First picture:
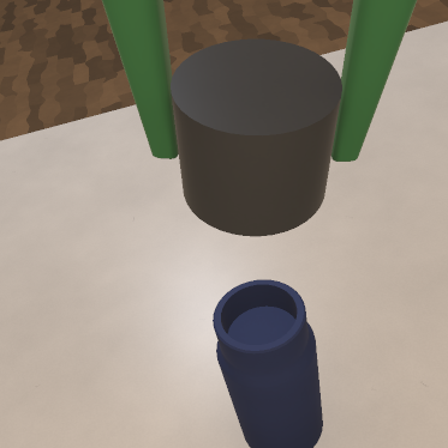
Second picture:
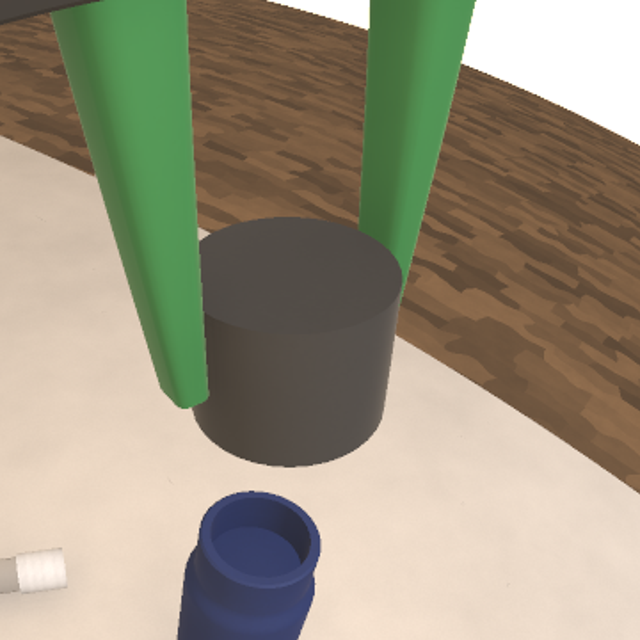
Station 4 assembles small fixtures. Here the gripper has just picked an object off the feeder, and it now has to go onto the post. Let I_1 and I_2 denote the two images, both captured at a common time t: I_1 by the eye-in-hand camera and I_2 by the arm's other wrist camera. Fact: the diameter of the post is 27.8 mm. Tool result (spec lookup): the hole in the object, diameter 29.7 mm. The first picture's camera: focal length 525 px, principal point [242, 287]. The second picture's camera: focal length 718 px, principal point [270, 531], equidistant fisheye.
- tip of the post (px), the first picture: [258, 313]
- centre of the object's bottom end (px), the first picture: [254, 185]
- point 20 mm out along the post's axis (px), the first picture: [248, 267]
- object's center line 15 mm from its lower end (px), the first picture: [255, 131]
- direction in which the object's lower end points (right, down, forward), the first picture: [0.00, 0.60, 0.80]
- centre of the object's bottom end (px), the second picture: [288, 397]
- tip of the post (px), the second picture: [261, 535]
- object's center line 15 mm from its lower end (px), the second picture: [289, 328]
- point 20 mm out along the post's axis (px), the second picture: [276, 474]
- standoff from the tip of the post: 45 mm
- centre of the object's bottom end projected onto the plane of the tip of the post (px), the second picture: [250, 553]
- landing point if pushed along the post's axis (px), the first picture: [274, 304]
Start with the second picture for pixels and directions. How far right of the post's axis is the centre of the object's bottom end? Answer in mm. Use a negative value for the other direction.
-1
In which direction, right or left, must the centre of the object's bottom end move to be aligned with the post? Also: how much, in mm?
1 mm right
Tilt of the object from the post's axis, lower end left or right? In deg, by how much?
9° right
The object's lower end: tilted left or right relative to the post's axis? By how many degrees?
9° right
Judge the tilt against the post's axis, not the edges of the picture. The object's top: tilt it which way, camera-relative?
Away from the camera.
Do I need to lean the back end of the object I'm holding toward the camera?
No.
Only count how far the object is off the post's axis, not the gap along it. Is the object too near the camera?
Yes
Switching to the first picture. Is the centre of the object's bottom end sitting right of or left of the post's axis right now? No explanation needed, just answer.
right
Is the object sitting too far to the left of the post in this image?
No
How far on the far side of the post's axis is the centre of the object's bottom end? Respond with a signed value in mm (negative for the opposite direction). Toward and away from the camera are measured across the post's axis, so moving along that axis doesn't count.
2
